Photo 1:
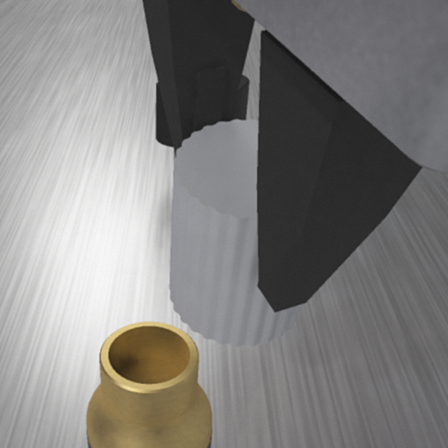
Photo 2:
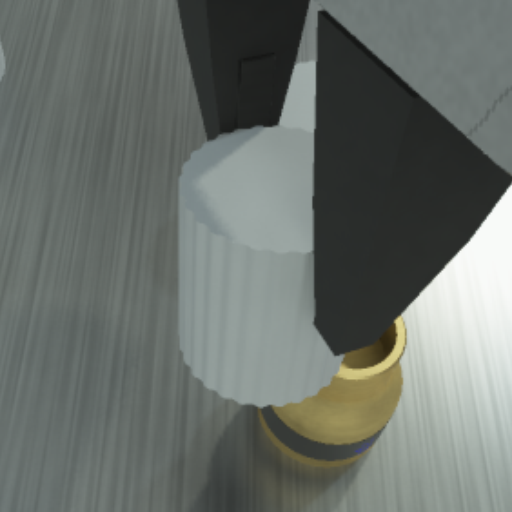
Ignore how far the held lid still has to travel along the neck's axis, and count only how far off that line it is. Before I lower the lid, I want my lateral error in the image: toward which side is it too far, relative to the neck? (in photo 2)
The left.
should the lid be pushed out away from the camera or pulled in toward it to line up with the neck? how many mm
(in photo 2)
pushed out away from the camera, 12.7 mm
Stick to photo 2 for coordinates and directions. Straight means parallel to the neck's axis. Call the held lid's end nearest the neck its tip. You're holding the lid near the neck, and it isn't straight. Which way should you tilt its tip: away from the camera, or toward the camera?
away
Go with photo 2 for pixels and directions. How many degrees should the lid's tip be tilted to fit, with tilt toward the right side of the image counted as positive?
-3.9°
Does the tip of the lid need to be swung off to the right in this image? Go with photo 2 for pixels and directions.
No.
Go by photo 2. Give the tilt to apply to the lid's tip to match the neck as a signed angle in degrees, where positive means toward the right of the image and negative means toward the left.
-3.9°
